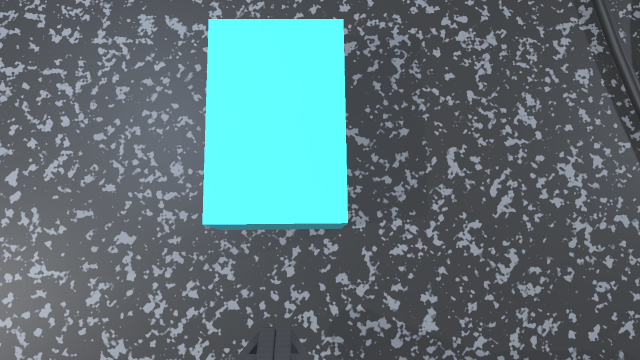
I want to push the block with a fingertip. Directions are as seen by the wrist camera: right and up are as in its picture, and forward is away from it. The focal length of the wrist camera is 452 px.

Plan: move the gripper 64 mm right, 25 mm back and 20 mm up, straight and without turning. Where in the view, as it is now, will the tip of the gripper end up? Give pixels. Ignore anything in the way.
[512, 293]

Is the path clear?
Yes
